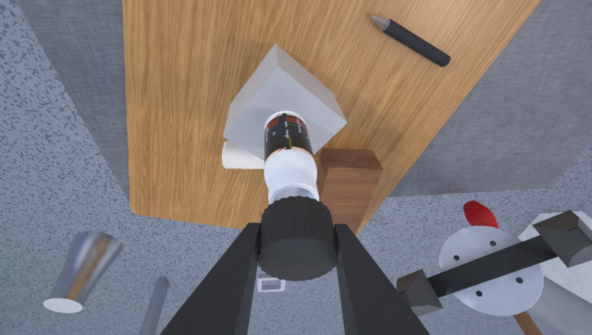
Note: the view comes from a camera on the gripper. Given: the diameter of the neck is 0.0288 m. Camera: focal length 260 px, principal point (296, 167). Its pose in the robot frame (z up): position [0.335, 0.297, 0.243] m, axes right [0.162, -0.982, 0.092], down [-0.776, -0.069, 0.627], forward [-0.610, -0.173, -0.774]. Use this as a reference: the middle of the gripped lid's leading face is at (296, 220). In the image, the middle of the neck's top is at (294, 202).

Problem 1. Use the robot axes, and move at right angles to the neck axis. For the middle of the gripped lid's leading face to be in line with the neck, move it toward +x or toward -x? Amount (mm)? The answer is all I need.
-x, 7 mm

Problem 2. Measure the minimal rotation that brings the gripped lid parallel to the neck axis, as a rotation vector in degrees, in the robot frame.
[4, 1, 0]

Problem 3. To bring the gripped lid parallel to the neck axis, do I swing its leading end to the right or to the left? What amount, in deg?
Left, 4 degrees

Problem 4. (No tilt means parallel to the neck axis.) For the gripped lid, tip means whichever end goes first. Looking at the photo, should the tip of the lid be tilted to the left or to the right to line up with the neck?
To the left.

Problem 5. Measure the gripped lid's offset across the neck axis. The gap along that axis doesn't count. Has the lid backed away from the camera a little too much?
No

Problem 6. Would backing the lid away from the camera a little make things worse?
No

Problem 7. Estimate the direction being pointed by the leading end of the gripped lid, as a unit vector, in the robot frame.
[0.02, -0.06, -1.00]

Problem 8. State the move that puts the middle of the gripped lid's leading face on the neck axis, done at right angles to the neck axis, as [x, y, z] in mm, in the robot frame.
[-6.6, -1.5, 0.0]
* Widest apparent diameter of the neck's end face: 49 px
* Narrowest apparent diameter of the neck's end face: 33 px
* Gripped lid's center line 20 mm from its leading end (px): (297, 256)
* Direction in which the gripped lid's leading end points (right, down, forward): [-0.03, -0.63, 0.77]
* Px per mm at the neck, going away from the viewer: 1.2
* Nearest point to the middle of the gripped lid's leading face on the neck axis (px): (297, 228)
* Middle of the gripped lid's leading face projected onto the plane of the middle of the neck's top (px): (293, 194)
